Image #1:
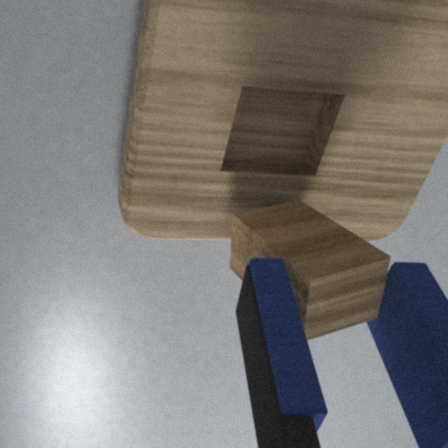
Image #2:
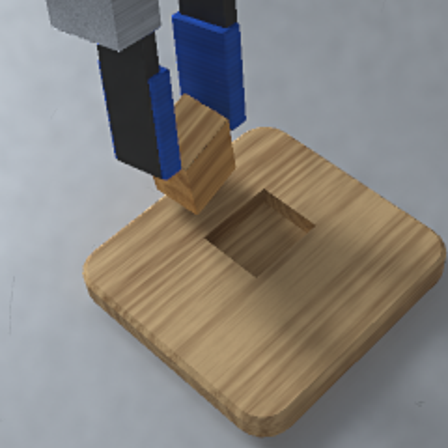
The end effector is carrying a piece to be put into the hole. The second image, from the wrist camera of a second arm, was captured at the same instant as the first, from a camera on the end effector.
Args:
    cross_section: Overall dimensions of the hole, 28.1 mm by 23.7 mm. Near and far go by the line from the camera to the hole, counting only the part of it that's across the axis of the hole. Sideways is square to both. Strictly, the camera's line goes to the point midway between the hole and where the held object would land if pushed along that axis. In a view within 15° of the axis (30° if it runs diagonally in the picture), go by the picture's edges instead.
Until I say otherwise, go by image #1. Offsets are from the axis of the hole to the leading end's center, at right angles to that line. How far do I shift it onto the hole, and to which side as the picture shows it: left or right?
19.7 mm to the right
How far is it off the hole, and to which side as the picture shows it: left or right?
19.7 mm to the left
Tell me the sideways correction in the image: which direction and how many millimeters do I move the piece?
Right, 19.7 mm
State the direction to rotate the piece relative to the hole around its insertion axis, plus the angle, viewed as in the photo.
clockwise, 8°
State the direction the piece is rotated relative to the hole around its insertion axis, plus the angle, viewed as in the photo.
counterclockwise, 8°
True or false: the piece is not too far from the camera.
False
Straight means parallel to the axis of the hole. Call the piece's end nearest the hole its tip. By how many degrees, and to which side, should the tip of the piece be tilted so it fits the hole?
14° to the right
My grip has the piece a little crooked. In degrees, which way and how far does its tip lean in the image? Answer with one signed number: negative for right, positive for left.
14°
